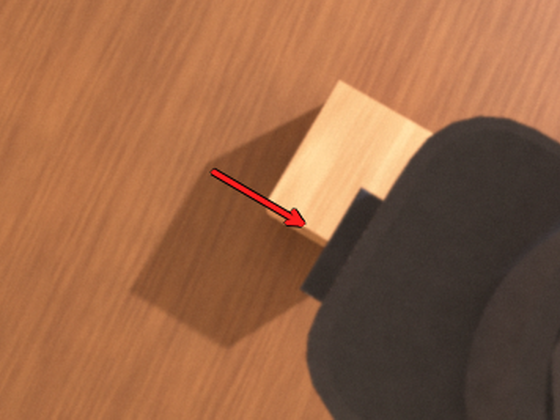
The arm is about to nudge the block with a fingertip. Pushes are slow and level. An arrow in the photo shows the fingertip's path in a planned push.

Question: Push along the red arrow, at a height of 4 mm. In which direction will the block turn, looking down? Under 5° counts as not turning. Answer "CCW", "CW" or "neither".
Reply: CCW
